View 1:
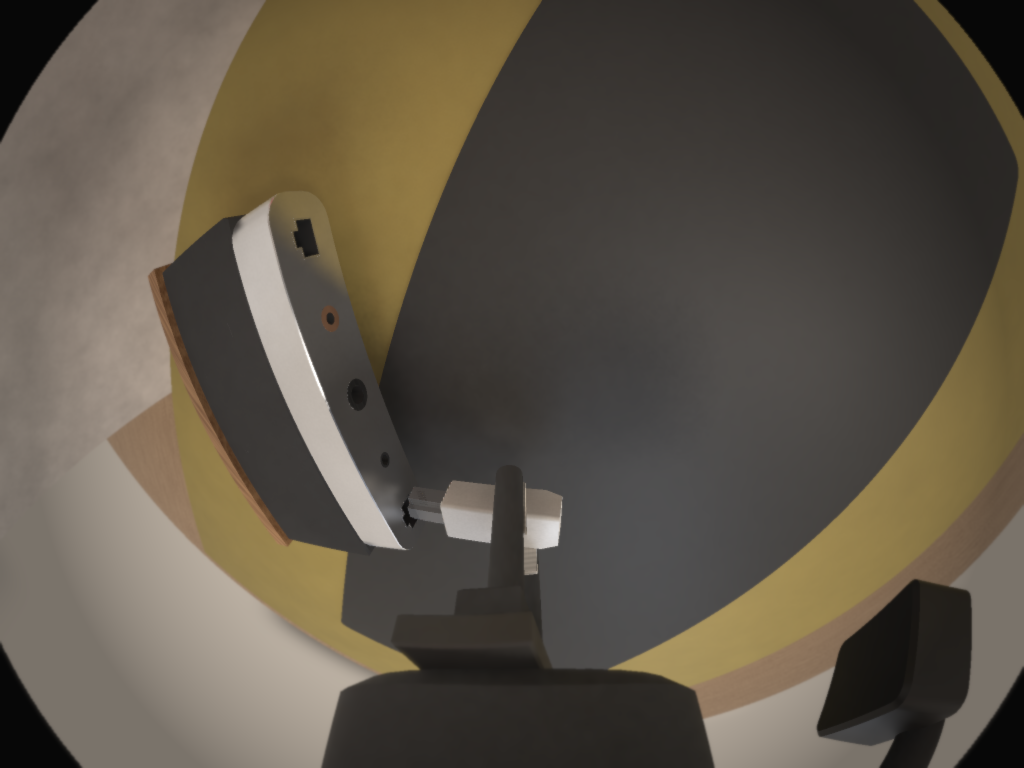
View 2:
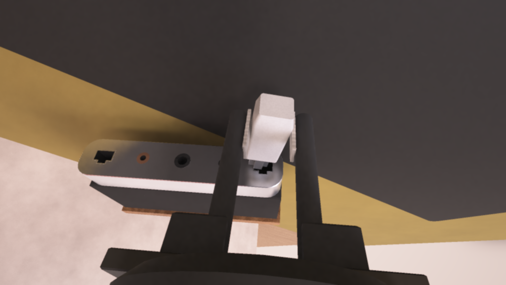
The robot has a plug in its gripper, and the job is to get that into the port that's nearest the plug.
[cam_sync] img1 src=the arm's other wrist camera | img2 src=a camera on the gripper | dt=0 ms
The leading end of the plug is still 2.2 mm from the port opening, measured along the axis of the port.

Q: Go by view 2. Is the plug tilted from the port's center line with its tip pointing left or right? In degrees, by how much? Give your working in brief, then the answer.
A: Tip at (258, 161)
50 mm back along its center line: (274, 115)
If it were straight, that would be at (257, 112)
The difference has a component of 17.0 px right
At about 2.17 px/mm, that's 17.0 / 2.17 = 7.8 mm
Its back end leans asin(7.8 / 50) = 9° that way, so its tip points left
=> Left, 9°
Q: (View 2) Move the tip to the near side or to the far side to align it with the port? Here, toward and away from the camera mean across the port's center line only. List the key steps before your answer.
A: View 2: tip at (258, 161), port at (263, 165)
View 1: tip at (413, 502), port at (410, 512)
Let g be the gap along the axis, d the offset away from view 2's camera, and s the offset to the right in view 2
s ≈ -3.4 mm
In view 2 it looks 3.0 mm out along the axis: 0.42 g + 0.91 d + 0.02 s = 3.0
In view 1 it looks 1.3 mm out along the axis: 0.85 g + 0.34 d + 0.41 s = 1.3
Solving: g = 2.2 mm, d = 2.3 mm
=> Near side
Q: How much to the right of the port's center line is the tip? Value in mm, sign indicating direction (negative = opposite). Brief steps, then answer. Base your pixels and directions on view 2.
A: Tip at (258, 161), port at (263, 165)
Gap along the axis ≈ 2.2 mm
Pushed straight in, it lands at (258, 162)
Its miss has a component of 5.3 px left
Scale that way ≈ 1.56 px/mm
Offset = 5.3 / 1.56 = 3.4 mm
=> -3.4
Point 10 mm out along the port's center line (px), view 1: (432, 513)
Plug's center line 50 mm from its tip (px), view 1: (541, 519)
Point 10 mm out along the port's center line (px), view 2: (263, 158)
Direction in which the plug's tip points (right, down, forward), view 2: [-0.14, 0.49, 0.86]
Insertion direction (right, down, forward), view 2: [0.01, 0.51, 0.86]
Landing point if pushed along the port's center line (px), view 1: (409, 502)
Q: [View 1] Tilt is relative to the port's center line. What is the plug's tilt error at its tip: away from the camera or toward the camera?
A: The tip is off by 6° toward the camera.
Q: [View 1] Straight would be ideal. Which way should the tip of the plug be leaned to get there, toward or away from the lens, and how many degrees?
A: Away from the lens, 6°
